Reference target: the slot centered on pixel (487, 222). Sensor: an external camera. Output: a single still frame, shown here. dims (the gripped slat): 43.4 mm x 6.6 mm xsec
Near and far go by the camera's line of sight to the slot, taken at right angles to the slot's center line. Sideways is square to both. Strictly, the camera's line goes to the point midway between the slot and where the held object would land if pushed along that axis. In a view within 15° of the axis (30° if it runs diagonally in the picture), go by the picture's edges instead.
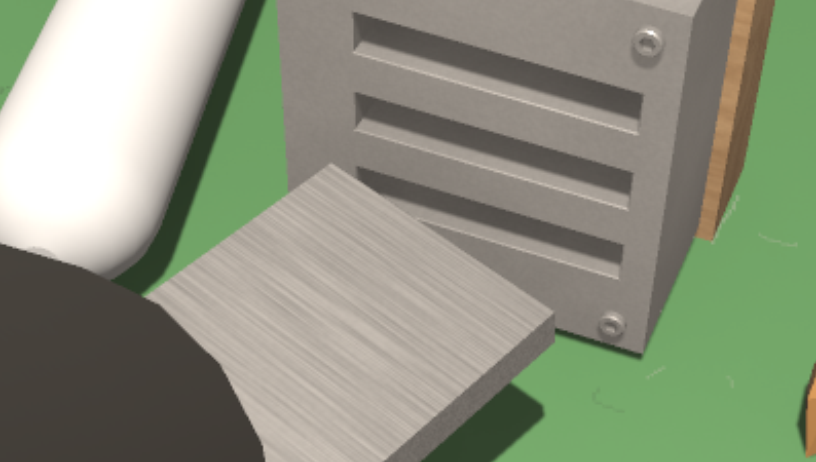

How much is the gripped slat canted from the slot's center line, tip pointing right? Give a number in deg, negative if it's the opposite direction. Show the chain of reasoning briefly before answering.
Tip at x=441, y=249
30 mm back along its center line: x=284, y=374
If it were straight, that would be at x=352, y=397
The difference has a component of 71.7 px left
At about 7.65 px/mm, that's 71.7 / 7.65 = 9.4 mm
Its tail end leans asin(9.4 / 30) = 18° that way, so its tip points right
Answer: 18

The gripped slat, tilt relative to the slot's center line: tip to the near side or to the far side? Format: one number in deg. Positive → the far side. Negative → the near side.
-12

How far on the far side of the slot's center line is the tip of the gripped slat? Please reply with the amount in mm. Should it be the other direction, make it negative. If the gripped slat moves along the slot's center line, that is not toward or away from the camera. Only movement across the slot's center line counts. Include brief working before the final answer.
Tip at x=441, y=249, slot at x=487, y=222
Gap along the axis ≈ 18.6 mm
Pushed straight in, it lands at x=489, y=170
Its miss has a component of 46.0 px to the near side
Scale that way ≈ 4.5 px/mm
Offset = 46.0 / 4.5 = 10.2 mm
Answer: -10.2

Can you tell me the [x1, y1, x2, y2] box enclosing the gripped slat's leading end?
[332, 161, 555, 341]

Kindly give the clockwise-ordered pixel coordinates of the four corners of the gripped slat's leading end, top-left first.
x=332, y=161, x=555, y=311, x=555, y=341, x=336, y=193

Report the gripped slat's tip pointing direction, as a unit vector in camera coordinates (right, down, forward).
[0.61, -0.56, 0.56]

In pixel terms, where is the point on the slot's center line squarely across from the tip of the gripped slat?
x=440, y=302
